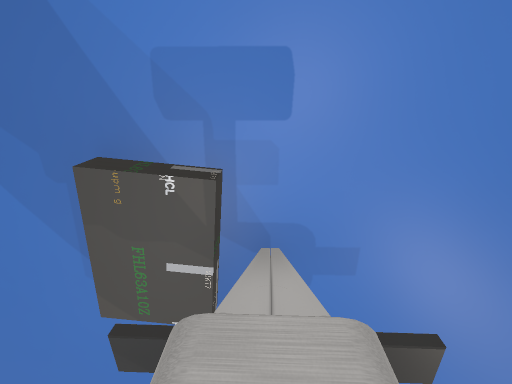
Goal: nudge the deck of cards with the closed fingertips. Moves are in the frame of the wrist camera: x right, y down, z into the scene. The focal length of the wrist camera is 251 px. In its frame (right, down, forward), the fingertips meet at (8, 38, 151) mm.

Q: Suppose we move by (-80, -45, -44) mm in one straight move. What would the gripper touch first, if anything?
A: The deck of cards
